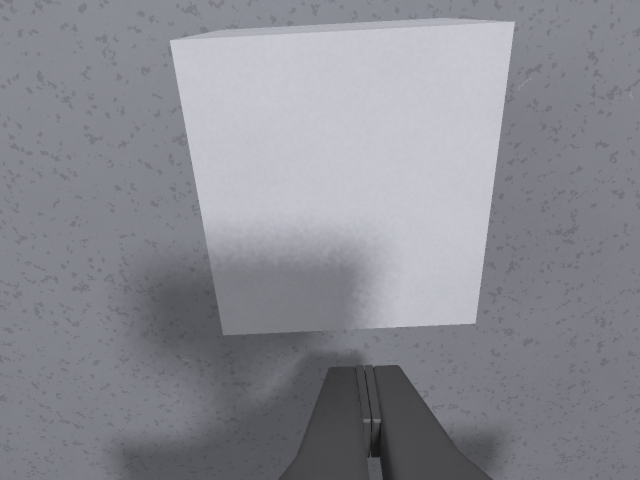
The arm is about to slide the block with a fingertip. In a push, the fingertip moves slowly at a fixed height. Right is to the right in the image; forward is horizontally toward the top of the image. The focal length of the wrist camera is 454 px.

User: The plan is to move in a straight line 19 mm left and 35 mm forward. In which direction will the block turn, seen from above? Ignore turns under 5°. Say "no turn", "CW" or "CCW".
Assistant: CW
